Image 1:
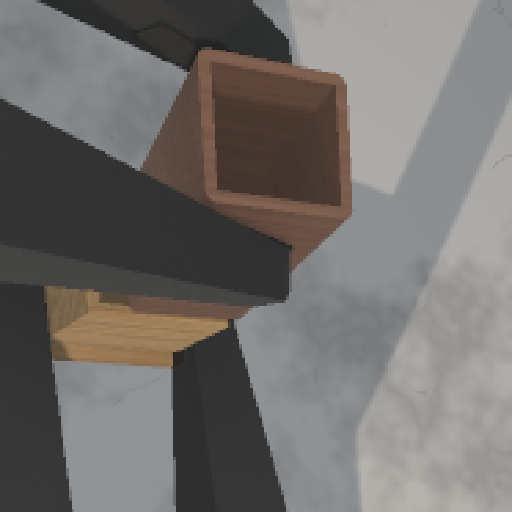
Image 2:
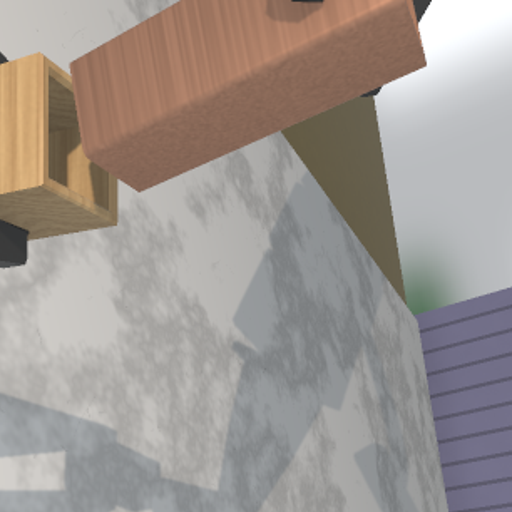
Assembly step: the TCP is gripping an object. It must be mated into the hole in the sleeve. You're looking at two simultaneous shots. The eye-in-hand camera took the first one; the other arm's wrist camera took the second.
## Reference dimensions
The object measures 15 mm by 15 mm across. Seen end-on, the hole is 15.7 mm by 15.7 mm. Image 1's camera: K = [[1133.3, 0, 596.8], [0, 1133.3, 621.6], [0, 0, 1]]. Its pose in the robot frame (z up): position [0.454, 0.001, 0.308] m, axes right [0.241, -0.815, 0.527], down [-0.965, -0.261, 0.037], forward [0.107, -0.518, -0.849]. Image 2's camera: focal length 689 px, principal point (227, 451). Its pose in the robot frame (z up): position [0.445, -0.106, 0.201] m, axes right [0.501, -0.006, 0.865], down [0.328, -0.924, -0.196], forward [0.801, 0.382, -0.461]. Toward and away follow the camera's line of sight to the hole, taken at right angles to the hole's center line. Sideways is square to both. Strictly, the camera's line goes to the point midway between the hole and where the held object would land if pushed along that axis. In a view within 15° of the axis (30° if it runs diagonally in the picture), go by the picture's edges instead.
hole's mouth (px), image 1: (156, 247)
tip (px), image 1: (184, 260)
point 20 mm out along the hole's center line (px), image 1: (218, 205)
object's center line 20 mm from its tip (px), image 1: (218, 215)
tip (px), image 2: (107, 130)
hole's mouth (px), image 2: (83, 145)
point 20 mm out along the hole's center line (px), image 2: (192, 119)
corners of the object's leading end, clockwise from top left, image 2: (68, 59), (127, 108), (142, 194), (83, 155)
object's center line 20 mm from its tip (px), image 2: (222, 73)
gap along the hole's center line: 7 mm
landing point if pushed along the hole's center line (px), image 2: (69, 139)
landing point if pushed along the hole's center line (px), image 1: (163, 273)

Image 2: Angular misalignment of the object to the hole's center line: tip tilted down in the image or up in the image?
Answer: down

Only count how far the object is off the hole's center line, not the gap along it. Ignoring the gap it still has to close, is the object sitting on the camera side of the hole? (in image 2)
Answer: Yes

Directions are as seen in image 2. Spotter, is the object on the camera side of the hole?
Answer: Yes

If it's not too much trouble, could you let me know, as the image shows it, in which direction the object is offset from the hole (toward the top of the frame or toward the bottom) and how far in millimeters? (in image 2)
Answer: Toward the top of the frame, 1 mm

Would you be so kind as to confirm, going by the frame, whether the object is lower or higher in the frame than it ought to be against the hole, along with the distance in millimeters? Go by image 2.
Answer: Higher, 1 mm

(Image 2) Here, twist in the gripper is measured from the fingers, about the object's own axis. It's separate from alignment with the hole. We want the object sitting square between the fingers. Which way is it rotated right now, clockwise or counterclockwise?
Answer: Right now it's rotated counterclockwise, by 4°.

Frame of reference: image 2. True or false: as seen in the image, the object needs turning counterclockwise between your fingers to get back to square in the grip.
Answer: False

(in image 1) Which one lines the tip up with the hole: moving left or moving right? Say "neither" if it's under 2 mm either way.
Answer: neither

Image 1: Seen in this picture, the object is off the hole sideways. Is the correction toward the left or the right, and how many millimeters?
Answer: Toward the left, 1 mm

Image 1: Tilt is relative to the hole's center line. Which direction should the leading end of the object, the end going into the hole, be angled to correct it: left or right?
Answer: left
